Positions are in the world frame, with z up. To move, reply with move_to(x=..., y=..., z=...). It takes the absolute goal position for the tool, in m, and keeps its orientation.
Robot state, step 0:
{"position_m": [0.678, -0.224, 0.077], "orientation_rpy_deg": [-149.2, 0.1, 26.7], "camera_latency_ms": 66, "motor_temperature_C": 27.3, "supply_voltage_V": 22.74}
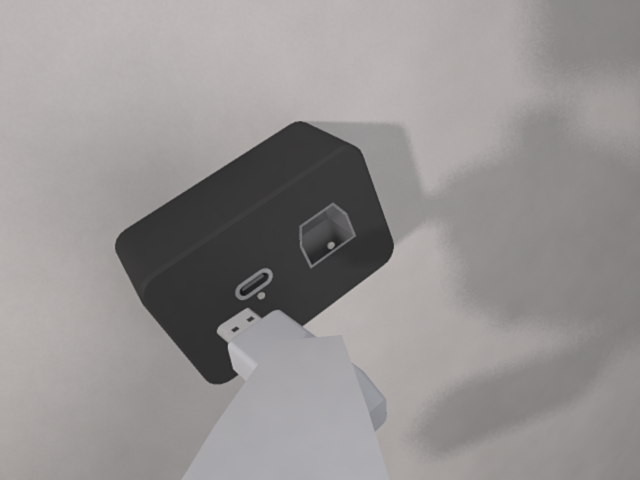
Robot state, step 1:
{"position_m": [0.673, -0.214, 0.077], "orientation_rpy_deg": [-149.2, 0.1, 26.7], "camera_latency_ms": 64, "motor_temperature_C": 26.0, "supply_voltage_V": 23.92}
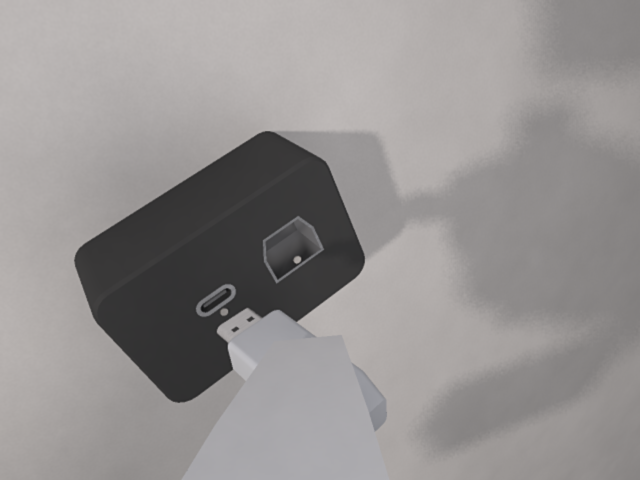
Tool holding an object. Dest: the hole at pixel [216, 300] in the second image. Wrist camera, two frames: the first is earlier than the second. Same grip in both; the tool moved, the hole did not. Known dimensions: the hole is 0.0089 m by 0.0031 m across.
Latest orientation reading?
[-149.2, 0.1, 26.7]

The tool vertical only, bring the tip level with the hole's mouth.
move_to(x=0.673, y=-0.214, z=0.050)

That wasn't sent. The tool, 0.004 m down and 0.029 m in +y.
move_to(x=0.673, y=-0.185, z=0.073)

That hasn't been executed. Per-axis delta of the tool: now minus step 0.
[-0.005, 0.010, 0.000]
